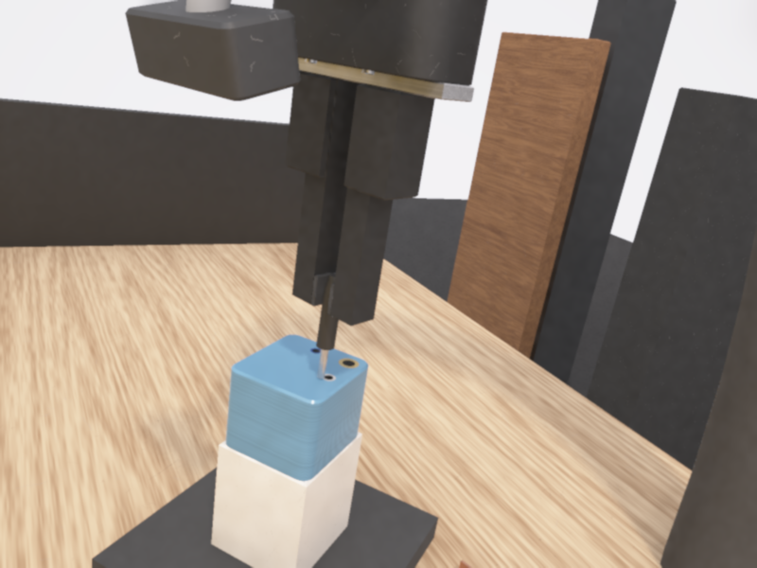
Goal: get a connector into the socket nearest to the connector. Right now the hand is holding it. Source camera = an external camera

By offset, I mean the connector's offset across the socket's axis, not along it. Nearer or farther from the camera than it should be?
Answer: nearer
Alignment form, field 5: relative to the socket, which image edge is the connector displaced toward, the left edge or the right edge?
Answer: Left edge
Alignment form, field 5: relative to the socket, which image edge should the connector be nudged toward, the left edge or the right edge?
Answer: Right edge
